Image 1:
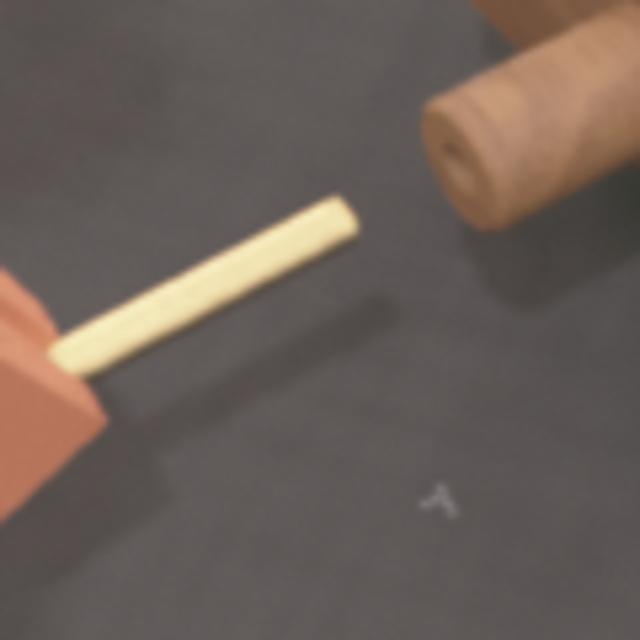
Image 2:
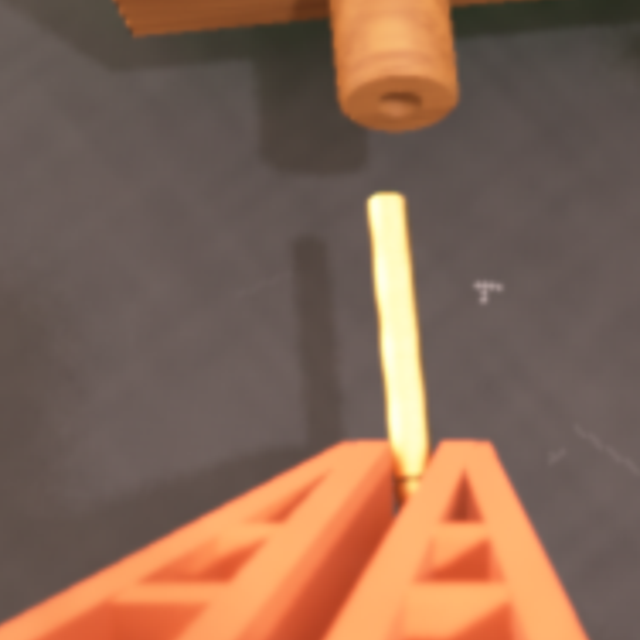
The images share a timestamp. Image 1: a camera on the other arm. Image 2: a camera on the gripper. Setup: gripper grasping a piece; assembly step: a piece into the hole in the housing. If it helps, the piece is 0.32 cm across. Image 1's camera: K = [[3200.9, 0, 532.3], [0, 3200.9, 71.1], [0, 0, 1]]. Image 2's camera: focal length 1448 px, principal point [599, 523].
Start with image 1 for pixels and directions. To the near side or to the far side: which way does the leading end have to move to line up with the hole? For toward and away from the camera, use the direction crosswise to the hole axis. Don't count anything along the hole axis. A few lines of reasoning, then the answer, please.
Image 1: leading end at [348, 219], hole at [459, 170]
Image 2: leading end at [387, 200], hole at [399, 103]
Let g be the gap along the axis, d the offset away from image 1's camera, and s the offset downward in image 1
s ≈ -0.5 mm
In image 1 it looks 7.8 mm out along the axis: 0.93 g + 0.36 d = 7.8
In image 2 it looks -1.8 mm across the axis (right is positive): -0.58 d + 0.82 s = -1.8
Solving: g = 7.5 mm, d = 2.4 mm
So: Near side
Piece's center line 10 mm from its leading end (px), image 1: [214, 289]
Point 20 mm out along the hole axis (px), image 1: [191, 310]
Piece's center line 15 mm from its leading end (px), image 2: [404, 379]
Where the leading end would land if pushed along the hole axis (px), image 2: [378, 115]
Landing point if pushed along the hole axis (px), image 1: [444, 169]

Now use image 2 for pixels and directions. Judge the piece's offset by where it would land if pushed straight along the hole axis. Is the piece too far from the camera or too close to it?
Too far from the camera, by 1.6 mm.

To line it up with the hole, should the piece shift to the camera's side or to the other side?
the camera's side
